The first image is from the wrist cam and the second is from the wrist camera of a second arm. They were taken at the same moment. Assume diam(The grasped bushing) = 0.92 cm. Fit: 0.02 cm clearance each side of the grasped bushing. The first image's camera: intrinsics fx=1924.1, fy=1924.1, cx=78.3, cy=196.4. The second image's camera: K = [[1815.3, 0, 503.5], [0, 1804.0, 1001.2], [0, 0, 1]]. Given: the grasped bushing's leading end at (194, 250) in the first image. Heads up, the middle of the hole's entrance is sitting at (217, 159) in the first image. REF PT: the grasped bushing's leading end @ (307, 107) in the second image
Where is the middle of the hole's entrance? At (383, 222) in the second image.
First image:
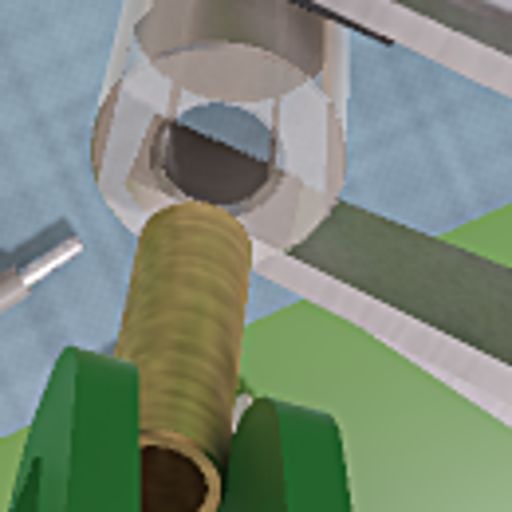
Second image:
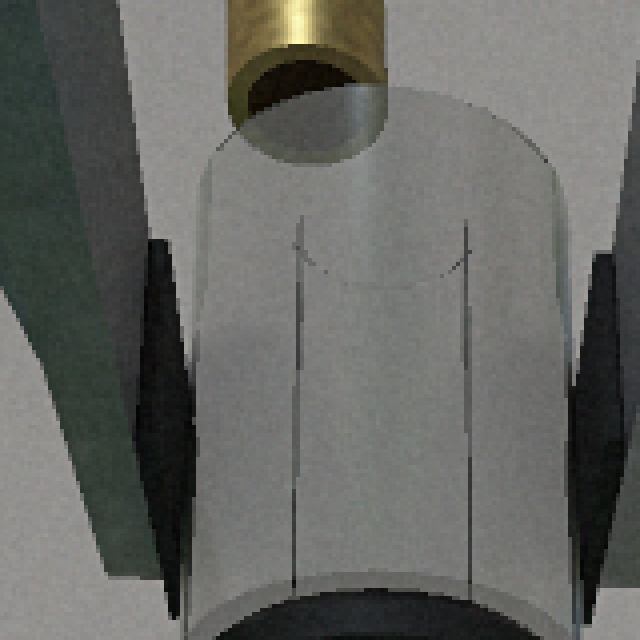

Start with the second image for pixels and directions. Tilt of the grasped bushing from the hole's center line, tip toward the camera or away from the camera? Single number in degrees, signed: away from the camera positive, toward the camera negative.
0

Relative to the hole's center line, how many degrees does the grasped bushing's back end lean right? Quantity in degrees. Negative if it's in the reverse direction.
-2
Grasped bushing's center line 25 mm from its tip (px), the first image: (162, 449)
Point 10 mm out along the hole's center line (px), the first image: (209, 222)
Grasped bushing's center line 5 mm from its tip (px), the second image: (306, 38)
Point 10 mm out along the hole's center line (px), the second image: (383, 80)
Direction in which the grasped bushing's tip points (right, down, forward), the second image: [0.04, 0.96, -0.29]
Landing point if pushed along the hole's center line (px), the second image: (306, 215)
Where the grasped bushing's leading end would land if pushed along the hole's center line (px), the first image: (201, 202)
